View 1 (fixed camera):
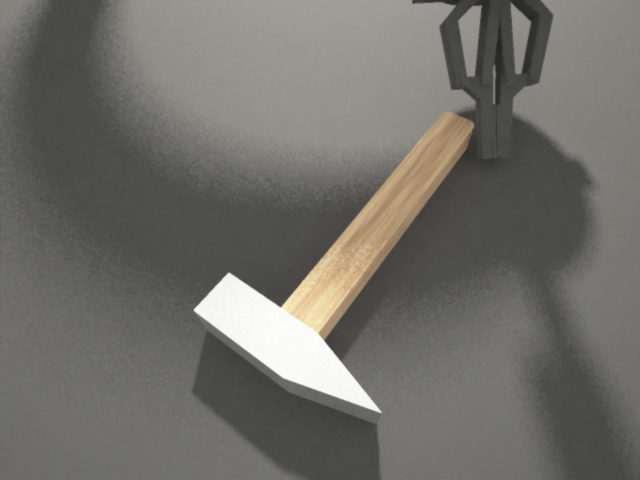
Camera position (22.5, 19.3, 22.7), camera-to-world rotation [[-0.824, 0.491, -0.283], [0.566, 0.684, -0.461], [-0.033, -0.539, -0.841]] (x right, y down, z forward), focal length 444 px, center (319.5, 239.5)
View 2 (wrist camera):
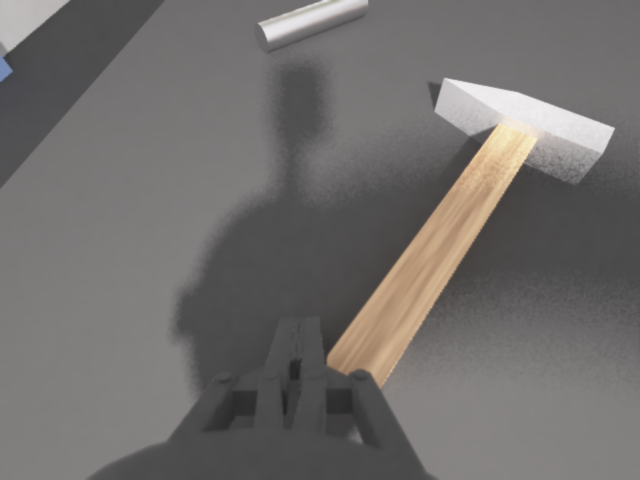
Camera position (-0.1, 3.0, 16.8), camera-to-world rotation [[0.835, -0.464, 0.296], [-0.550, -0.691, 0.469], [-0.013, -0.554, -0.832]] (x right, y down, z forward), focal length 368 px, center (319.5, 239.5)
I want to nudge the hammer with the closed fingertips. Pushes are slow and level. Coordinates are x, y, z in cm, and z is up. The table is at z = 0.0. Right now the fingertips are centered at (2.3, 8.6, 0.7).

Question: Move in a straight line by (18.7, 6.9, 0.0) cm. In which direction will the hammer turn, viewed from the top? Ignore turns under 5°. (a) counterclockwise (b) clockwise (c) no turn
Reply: b

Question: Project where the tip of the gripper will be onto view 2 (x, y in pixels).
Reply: (477, 103)

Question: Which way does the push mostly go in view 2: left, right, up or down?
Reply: up

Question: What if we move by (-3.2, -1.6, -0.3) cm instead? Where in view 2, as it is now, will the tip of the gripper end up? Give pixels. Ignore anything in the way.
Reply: (256, 401)
